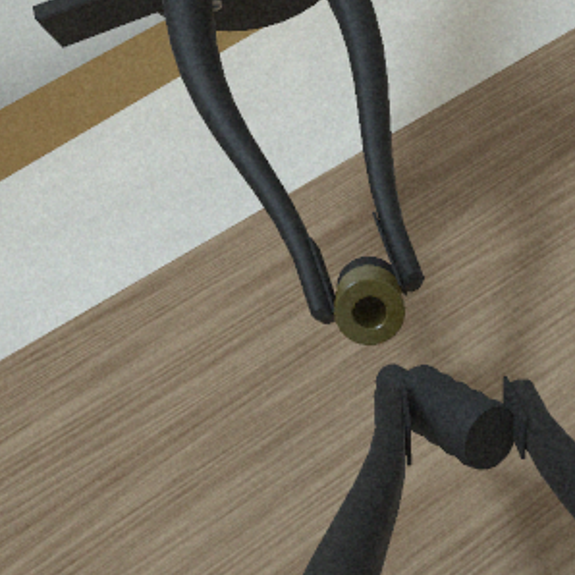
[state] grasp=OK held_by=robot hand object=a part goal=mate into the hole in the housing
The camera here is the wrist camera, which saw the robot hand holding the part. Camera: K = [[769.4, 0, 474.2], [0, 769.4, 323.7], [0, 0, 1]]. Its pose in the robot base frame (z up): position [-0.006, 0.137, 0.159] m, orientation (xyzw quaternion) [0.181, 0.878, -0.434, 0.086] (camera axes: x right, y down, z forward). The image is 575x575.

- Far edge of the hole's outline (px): [371, 328]
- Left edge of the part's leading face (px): [374, 383]
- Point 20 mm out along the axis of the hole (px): [371, 340]
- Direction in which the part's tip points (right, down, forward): [-0.62, -0.26, 0.75]
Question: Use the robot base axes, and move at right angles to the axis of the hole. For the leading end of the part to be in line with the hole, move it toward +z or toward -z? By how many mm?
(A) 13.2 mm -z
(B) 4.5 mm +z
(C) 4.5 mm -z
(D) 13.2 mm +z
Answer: D
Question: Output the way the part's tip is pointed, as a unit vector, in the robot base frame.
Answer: [0.46, -0.88, -0.08]
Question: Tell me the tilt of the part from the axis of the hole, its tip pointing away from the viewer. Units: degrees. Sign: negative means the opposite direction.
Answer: -1
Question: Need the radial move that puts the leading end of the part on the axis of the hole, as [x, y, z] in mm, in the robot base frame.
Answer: [-1.3, -4.1, 13.2]
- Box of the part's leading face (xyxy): [374, 363, 403, 394]
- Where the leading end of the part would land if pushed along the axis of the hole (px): [387, 363]
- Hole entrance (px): [369, 312]
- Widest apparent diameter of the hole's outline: 34 px
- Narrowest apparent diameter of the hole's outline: 32 px
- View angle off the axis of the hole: 18°
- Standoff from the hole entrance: 10.2 mm
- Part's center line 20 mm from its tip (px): [438, 407]
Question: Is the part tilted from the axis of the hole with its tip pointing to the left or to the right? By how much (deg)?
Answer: 30° left
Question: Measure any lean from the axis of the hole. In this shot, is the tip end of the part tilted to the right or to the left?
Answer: It's tilted to the left.
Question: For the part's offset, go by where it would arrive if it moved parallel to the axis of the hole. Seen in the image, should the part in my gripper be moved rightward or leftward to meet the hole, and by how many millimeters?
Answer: Leftward, 3.5 mm
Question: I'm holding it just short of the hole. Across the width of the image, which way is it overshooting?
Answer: To the right.
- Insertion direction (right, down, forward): [-0.14, -0.32, 0.94]
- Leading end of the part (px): [389, 379]
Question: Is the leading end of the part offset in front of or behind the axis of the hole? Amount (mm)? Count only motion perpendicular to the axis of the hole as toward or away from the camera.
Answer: 13.4 mm behind
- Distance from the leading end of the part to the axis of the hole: 13.8 mm
